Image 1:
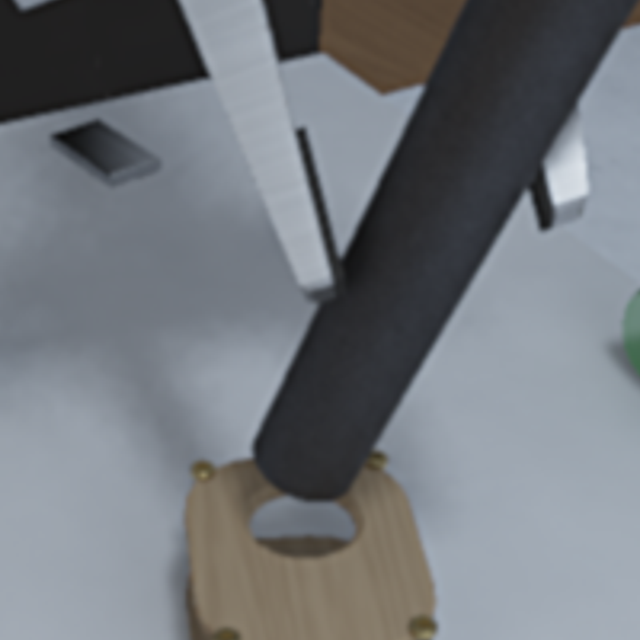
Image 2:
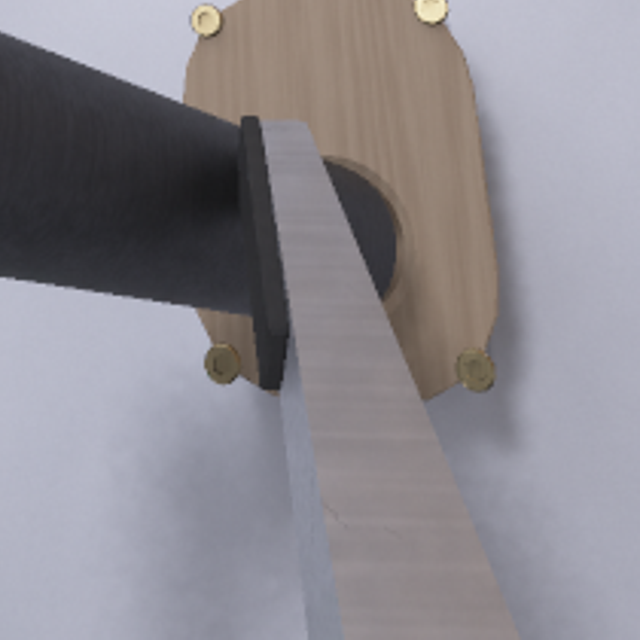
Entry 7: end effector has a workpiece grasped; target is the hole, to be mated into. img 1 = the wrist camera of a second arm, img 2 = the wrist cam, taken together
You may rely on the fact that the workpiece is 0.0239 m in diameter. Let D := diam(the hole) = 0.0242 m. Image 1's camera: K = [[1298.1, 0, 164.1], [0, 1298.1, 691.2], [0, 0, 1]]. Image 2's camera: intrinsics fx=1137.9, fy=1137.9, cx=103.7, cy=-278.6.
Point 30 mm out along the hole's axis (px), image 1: [310, 407]
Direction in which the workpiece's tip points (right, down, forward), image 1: [-0.29, 0.56, 0.78]
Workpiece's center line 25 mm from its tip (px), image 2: [255, 224]
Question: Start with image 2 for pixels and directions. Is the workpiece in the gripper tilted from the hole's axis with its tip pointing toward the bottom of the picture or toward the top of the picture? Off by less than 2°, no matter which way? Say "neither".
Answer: Down
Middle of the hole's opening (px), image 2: [331, 242]
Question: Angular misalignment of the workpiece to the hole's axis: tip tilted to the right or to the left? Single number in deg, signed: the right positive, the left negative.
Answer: 17.8
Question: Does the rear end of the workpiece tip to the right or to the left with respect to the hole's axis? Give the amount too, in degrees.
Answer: 17.8° left
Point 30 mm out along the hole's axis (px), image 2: [307, 248]
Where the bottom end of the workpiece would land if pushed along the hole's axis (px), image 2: [340, 242]
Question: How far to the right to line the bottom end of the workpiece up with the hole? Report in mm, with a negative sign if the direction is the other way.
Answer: -1.5
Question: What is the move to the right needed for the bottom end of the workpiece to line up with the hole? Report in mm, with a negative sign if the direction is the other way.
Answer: -1.5
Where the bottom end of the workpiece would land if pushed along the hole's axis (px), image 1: [296, 518]
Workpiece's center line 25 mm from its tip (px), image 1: [344, 383]
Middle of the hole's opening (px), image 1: [302, 517]
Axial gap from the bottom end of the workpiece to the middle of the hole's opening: 14.3 mm
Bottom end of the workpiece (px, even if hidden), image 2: [330, 244]
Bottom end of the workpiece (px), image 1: [299, 468]
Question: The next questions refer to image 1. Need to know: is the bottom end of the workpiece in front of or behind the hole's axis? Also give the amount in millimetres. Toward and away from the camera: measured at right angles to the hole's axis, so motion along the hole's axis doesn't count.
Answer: 0.3 mm in front
